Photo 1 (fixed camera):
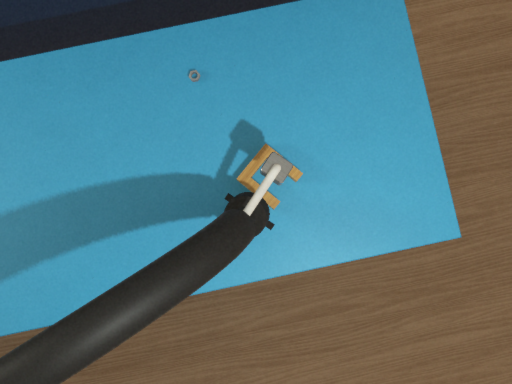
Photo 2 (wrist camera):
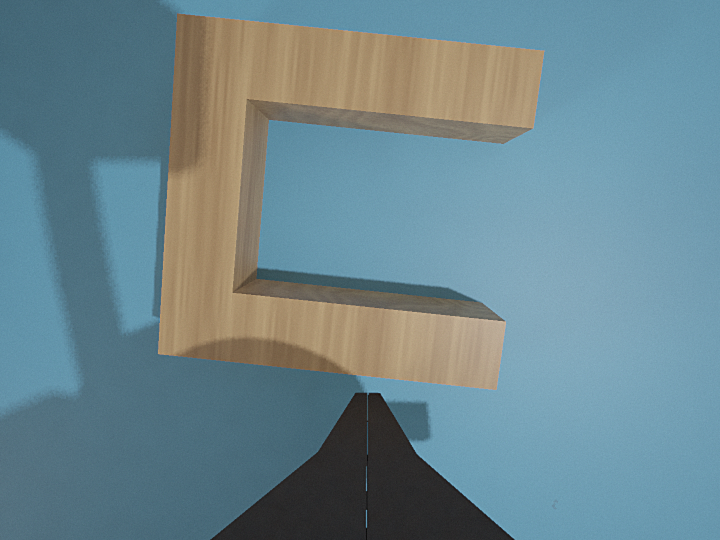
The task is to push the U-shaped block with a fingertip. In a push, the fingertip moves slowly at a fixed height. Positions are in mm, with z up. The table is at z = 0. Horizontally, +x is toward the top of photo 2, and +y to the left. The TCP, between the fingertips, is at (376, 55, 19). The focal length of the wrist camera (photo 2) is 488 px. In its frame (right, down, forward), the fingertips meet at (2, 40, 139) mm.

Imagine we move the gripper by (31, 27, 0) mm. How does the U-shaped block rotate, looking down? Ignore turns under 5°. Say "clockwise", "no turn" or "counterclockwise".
clockwise
